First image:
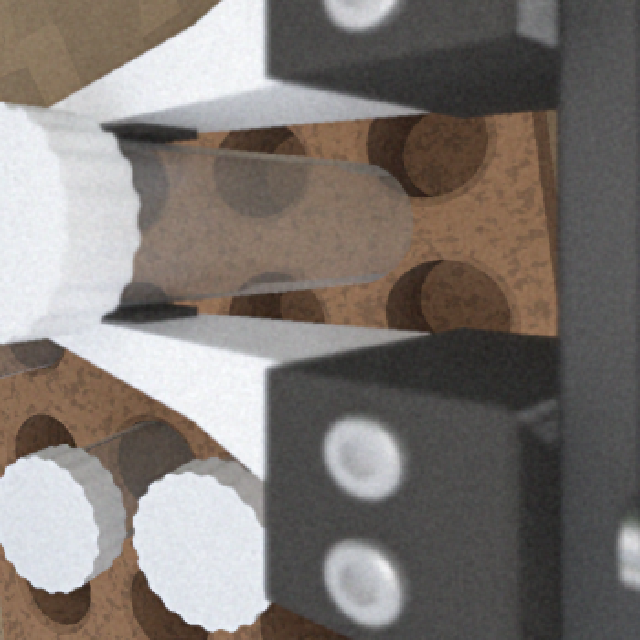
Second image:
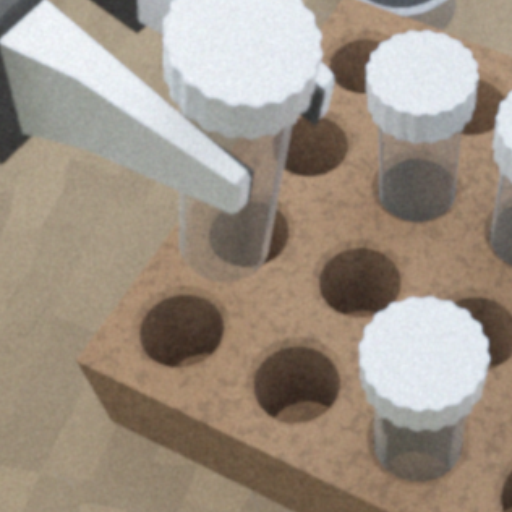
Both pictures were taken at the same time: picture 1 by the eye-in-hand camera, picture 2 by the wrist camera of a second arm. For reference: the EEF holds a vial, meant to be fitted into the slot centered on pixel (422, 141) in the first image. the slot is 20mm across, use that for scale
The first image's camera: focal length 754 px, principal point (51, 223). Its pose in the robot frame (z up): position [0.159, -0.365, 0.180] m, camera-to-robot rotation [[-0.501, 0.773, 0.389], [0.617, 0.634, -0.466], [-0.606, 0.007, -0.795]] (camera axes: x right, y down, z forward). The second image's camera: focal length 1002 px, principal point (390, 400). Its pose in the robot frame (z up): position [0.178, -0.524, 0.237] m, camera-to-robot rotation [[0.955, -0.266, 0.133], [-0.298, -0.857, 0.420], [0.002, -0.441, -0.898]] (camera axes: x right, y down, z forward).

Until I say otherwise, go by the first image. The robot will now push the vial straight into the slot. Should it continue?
Not yet. Swing the vial's tail end 14° right, pivoting on its tip. Move the vial 5.6 mm right and 14.4 mm toward the top of the picture. Then guide it straight in.
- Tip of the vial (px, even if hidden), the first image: (356, 223)
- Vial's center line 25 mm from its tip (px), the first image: (262, 223)
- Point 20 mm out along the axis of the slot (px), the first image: (395, 131)
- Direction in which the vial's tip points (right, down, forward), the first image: [0.78, 0.00, 0.63]
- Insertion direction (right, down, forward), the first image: [0.61, -0.01, 0.80]
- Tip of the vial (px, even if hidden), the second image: (223, 244)
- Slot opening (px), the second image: (180, 327)
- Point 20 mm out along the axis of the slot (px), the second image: (163, 280)
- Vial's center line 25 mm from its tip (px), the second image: (229, 187)
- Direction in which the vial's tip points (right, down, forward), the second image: [-0.20, 0.31, 0.93]
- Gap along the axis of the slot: 20.9 mm
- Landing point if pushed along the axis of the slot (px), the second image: (236, 295)
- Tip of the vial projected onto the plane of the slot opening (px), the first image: (388, 222)
